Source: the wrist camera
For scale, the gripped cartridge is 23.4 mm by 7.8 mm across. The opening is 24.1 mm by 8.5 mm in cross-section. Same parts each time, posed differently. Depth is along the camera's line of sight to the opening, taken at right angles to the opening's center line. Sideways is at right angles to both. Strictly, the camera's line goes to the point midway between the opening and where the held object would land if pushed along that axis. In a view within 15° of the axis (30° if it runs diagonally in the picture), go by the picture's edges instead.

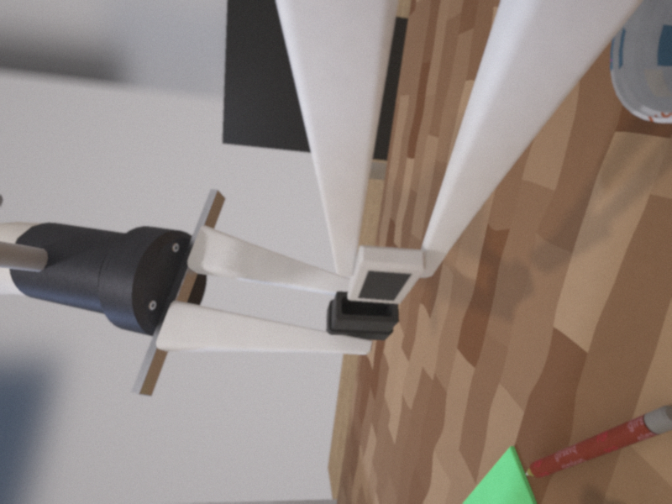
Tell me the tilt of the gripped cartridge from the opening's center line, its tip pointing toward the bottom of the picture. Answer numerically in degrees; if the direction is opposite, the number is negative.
-1
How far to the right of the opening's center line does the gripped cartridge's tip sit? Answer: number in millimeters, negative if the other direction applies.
1
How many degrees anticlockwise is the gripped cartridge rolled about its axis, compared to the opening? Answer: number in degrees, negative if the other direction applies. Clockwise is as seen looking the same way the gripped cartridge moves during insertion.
-2
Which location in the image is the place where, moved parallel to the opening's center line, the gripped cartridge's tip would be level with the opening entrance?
(369, 301)

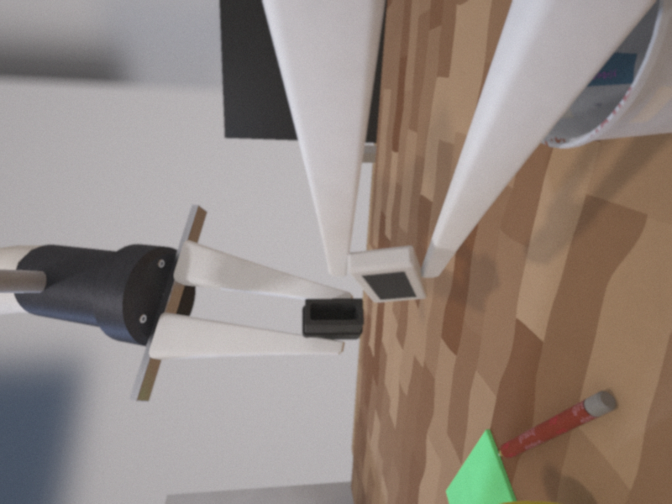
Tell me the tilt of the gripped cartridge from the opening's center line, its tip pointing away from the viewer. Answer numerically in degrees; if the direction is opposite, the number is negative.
10
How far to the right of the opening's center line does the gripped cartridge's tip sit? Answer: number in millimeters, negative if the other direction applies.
24
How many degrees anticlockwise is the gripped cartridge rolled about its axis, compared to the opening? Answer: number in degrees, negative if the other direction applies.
-1
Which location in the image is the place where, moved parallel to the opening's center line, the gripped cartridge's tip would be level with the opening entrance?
(388, 309)

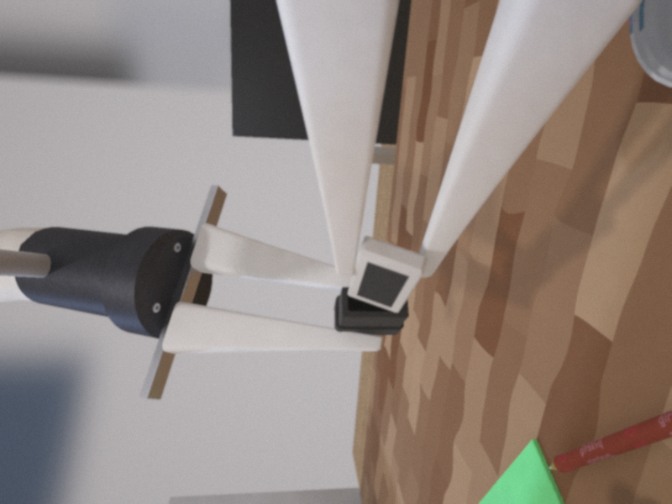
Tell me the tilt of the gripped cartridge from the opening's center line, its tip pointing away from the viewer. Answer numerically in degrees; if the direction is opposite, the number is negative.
-3
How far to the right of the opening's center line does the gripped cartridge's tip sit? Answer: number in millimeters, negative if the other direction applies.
-1
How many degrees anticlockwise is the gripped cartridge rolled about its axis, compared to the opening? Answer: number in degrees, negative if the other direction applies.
-20
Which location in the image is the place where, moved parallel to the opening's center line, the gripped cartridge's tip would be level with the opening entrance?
(374, 297)

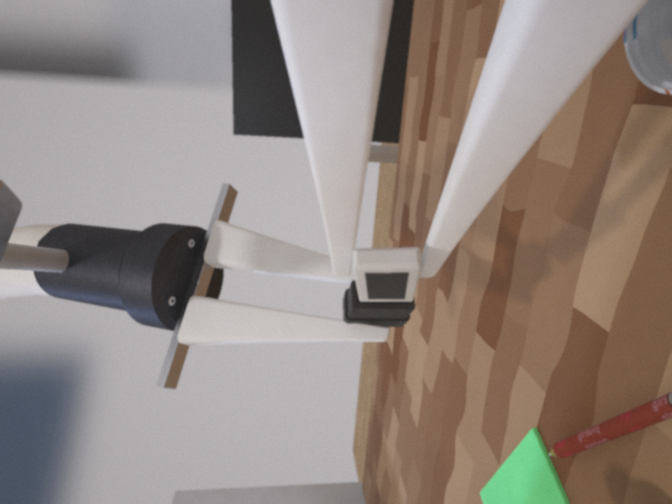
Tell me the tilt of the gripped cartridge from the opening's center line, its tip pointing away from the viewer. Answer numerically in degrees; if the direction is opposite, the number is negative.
5
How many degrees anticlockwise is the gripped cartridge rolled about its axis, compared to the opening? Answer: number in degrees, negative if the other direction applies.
-1
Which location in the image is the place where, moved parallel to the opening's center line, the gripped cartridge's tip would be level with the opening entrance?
(383, 299)

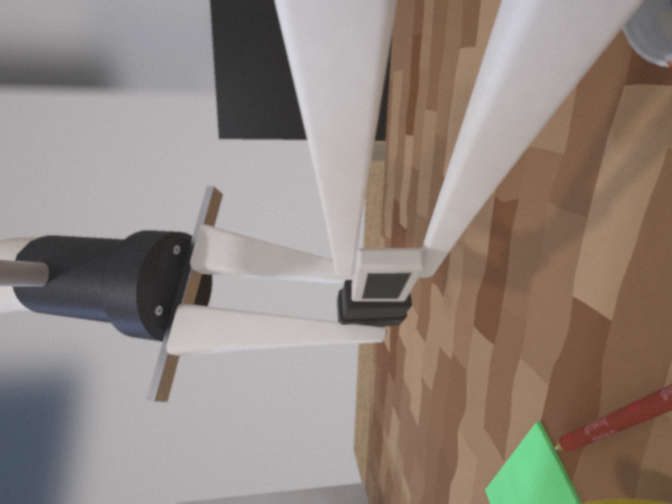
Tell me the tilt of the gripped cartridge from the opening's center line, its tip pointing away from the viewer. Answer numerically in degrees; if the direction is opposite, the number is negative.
2
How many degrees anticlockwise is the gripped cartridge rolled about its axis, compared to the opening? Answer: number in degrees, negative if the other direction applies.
-3
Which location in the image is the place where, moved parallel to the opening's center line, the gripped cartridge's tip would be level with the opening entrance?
(378, 293)

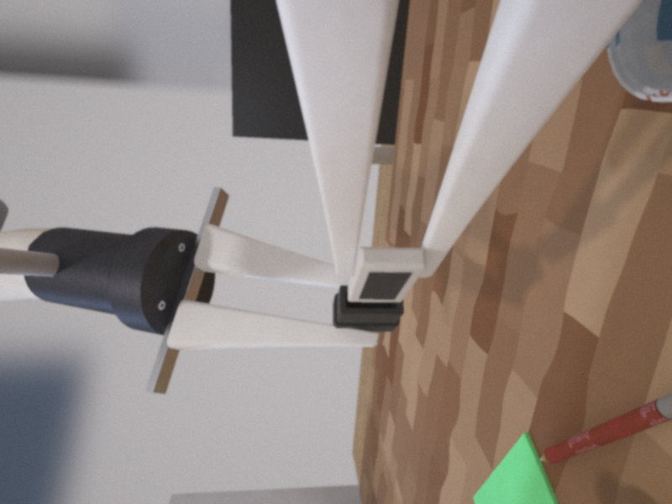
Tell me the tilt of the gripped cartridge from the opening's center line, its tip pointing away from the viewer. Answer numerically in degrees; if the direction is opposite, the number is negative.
0
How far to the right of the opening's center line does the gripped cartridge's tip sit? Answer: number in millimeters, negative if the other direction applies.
0
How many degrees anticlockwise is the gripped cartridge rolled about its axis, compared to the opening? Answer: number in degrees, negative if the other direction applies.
0
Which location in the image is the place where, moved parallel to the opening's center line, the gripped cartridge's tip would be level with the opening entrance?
(371, 299)

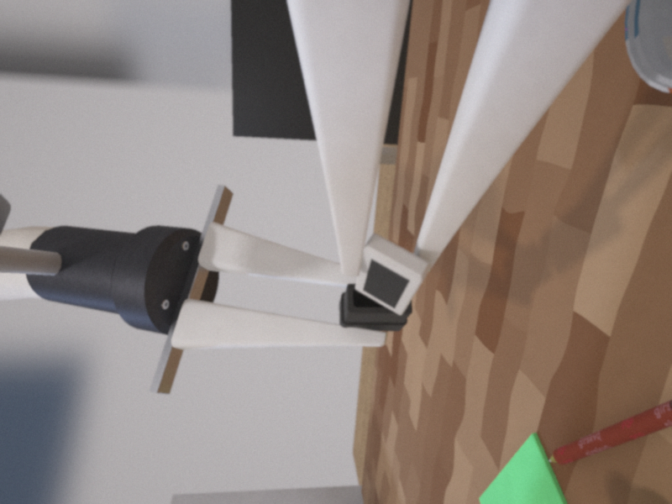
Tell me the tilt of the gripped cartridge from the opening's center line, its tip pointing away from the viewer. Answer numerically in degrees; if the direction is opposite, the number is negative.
0
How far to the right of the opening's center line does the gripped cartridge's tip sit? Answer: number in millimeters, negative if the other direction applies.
0
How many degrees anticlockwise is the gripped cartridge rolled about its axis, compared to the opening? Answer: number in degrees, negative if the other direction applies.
-32
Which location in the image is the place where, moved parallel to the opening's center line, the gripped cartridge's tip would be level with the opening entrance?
(379, 298)

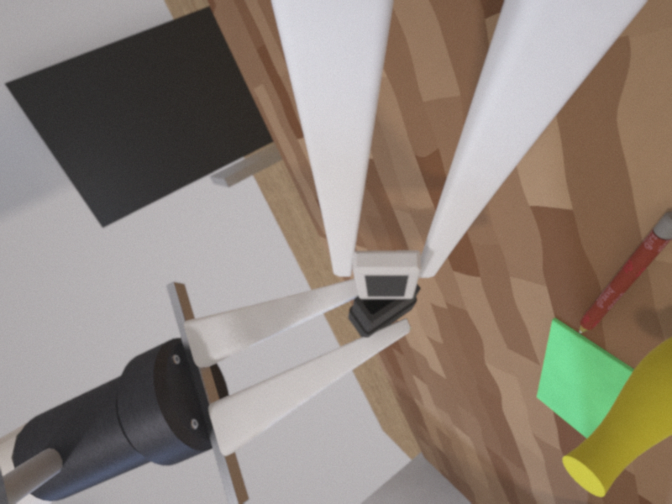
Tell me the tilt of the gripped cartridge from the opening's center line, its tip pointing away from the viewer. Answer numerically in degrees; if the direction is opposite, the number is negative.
7
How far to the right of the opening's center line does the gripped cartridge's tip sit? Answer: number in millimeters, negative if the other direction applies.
-1
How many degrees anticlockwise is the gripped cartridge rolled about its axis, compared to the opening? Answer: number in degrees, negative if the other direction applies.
-36
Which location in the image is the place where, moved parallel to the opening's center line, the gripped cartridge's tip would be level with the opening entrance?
(383, 296)
